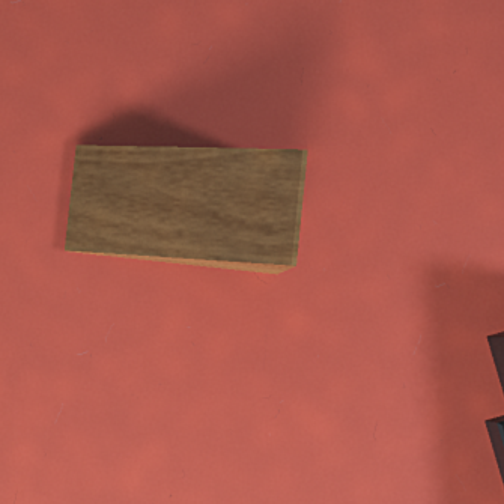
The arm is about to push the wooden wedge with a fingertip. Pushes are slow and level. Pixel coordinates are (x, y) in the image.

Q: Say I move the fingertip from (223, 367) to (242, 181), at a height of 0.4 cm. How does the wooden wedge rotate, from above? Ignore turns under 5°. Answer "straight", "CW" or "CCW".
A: CCW
